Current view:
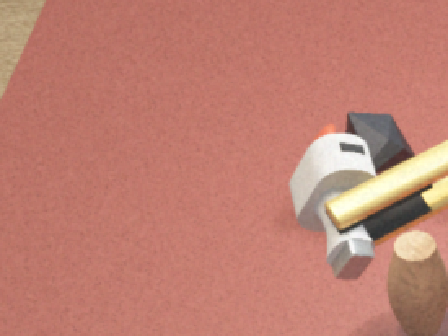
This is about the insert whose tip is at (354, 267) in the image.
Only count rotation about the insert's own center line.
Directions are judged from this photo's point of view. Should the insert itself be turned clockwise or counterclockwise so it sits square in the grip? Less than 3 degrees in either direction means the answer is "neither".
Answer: counterclockwise
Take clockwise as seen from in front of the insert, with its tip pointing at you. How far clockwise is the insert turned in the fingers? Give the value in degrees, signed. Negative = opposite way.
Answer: 29
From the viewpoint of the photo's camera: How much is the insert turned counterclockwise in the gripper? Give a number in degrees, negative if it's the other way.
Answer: -29
